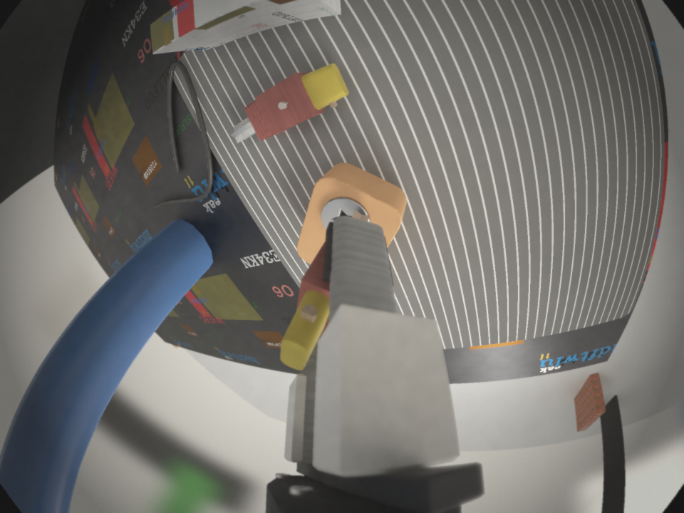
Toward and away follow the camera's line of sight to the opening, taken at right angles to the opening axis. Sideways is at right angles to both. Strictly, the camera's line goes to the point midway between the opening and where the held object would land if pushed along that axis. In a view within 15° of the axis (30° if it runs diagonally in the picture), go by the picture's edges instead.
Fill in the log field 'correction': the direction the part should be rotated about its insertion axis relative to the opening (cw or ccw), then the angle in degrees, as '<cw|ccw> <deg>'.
cw 6
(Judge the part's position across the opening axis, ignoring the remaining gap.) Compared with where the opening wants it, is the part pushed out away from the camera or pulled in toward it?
Pulled in
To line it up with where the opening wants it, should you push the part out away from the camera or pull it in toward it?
Push out
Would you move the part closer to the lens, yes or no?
No
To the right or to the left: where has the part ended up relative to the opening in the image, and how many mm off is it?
To the right, 7.4 mm
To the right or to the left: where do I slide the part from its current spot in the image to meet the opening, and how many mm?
To the left, 7.4 mm
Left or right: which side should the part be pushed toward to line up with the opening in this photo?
left
